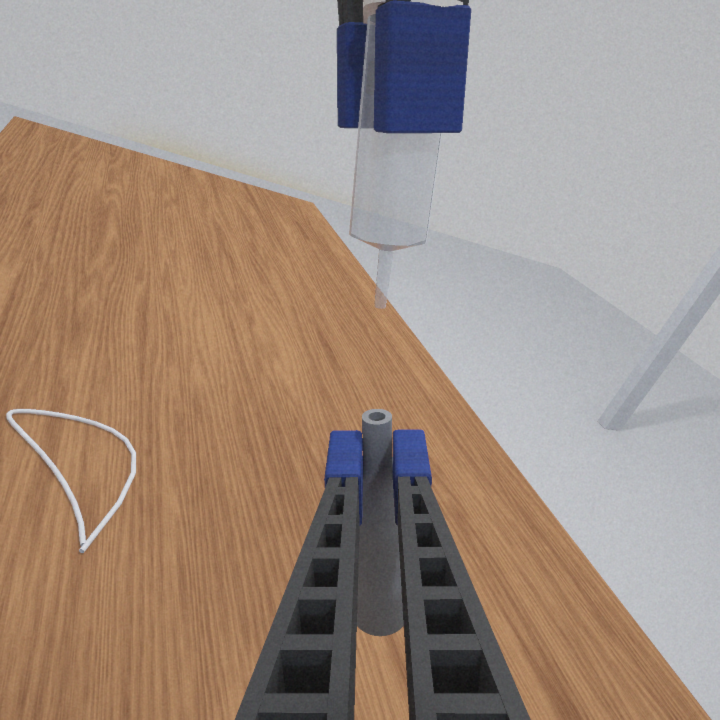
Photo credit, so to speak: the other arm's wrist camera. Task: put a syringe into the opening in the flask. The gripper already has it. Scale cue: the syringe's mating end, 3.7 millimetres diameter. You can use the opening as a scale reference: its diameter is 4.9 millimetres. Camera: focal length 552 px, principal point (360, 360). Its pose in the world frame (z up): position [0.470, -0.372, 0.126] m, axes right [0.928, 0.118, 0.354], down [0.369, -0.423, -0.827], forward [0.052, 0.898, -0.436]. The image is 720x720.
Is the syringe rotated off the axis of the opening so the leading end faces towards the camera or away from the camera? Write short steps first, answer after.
Leading end at (379, 307)
30 mm back along its center line: (393, 185)
If it were straight, that would be at (378, 185)
The difference has a component of 0.8 px away from the camera
At about 0.59 px/mm, that's 0.8 / 0.59 = 1.4 mm
Its back end leans asin(1.4 / 30) = 3° that way, so its leading end points towards the camera
Answer: towards
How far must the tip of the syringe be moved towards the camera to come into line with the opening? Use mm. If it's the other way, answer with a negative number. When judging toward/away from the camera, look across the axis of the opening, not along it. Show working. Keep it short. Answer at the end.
Leading end at (379, 307), opening at (376, 416)
Gap along the axis ≈ 32.3 mm
Pushed straight in, it lands at (381, 415)
Its miss has a component of 0.7 px away from the camera
Scale that way ≈ 1.84 px/mm
Offset = 0.7 / 1.84 = 0.4 mm
Answer: 0.4
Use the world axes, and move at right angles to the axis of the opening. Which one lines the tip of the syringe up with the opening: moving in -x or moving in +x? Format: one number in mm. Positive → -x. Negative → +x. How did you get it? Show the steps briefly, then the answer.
Move right ≈ -1.2 mm, along [0.92, 0.09, 0.38]
Move away from the camera ≈ -0.4 mm, along [-0.09, 1.00, -0.04]
x: -1.2 × 0.92 + -0.4 × -0.09 = -1.1 mm
Answer: 1.1
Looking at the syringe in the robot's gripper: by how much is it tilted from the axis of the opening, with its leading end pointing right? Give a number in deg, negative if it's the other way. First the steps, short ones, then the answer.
Leading end at (379, 307)
30 mm back along its center line: (393, 185)
If it were straight, that would be at (378, 185)
The difference has a component of 15.5 px right
At about 4.27 px/mm, that's 15.5 / 4.27 = 3.6 mm
Its back end leans asin(3.6 / 30) = 7° that way, so its leading end points left
Answer: -7
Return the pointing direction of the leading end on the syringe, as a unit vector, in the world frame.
[0.27, -0.06, -0.96]
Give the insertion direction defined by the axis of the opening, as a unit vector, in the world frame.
[0.38, 0.00, -0.92]
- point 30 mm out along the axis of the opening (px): (375, 316)
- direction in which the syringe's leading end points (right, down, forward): [-0.10, 0.92, 0.38]
